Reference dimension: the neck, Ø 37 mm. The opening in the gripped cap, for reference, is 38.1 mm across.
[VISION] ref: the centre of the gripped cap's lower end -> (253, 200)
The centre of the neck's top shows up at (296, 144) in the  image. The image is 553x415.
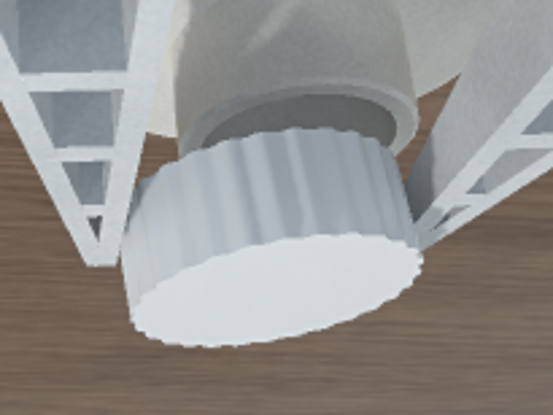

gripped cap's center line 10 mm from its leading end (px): (266, 261)
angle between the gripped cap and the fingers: 92 degrees
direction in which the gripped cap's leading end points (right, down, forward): [-0.12, -0.93, 0.35]
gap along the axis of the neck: 11 mm
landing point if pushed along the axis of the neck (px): (246, 132)
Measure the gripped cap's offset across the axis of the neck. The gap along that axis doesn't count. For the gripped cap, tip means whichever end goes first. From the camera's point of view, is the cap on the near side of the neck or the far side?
The near side.
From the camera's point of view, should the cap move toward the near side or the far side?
Toward the far side.
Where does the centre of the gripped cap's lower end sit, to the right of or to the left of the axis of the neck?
left
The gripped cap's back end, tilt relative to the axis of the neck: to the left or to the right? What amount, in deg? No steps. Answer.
5 degrees right
